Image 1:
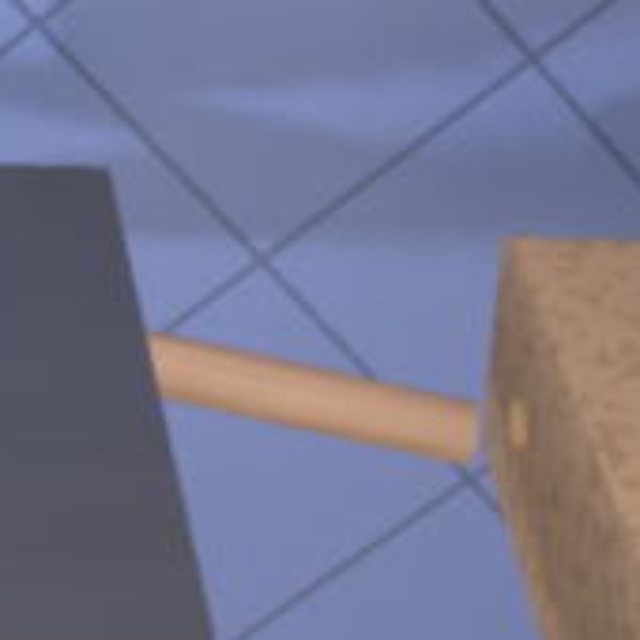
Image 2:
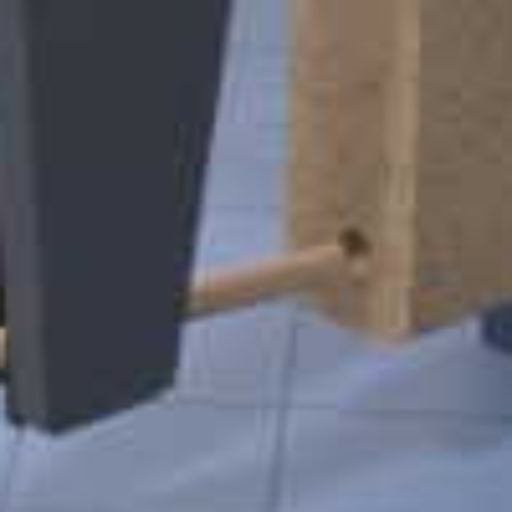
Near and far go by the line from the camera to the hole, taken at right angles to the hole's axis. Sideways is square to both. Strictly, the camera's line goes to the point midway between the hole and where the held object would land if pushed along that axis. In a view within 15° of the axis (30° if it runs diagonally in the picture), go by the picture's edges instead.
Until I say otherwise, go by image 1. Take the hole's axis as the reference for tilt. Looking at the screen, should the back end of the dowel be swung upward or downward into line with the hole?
downward
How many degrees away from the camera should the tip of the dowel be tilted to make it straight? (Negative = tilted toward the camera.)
-6°
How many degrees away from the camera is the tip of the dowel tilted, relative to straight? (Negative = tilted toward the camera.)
6°
